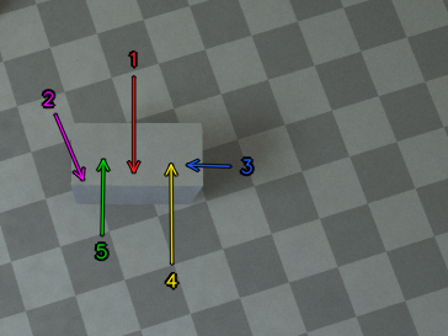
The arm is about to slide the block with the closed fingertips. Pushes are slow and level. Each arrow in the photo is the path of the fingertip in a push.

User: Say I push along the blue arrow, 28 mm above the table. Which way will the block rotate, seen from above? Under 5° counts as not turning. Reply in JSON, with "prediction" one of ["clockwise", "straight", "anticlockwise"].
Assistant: {"prediction": "straight"}
